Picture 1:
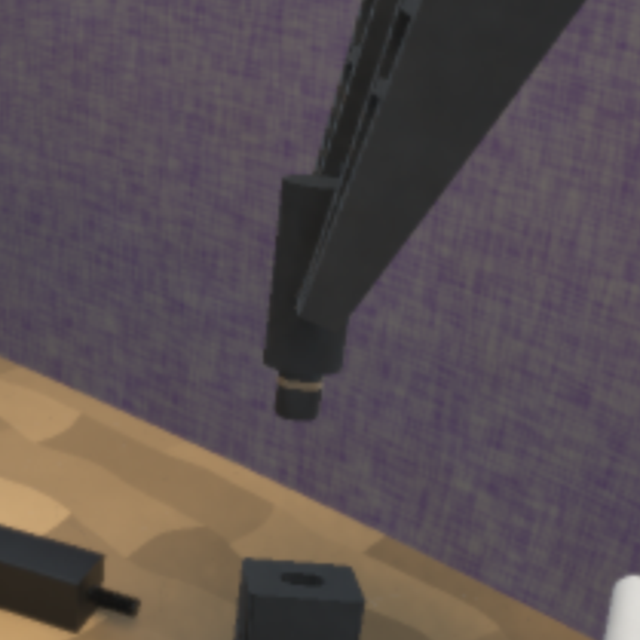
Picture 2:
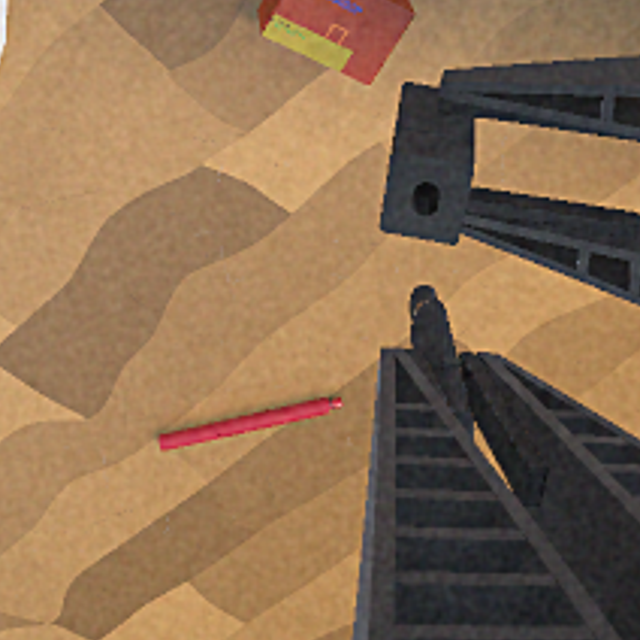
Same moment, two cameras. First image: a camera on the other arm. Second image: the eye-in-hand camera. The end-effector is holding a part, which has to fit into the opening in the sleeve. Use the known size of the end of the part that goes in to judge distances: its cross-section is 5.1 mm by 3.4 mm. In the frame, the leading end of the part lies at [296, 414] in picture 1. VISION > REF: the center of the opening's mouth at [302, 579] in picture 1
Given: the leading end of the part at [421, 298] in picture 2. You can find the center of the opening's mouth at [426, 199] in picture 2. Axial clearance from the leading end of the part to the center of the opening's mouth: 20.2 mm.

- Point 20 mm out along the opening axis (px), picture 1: [322, 416]
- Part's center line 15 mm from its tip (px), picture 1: [311, 291]
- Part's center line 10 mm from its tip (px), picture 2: [432, 345]
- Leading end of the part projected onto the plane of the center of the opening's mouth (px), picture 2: [429, 219]
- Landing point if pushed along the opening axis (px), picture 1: [277, 580]

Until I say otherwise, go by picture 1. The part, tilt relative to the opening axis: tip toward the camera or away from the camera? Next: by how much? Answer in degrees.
12° away

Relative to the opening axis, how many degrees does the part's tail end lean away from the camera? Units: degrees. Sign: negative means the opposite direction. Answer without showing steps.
-12

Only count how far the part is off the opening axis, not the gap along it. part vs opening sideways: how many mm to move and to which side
3 mm, right

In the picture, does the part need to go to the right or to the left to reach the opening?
It needs to go to the right.

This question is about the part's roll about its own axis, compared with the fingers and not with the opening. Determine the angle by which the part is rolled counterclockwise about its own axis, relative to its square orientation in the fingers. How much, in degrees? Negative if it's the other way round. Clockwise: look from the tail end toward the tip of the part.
0

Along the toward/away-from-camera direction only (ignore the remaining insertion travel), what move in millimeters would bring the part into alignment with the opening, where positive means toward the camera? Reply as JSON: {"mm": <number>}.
{"mm": -2}

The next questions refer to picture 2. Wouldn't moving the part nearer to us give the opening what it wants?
Yes

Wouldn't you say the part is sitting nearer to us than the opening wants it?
No
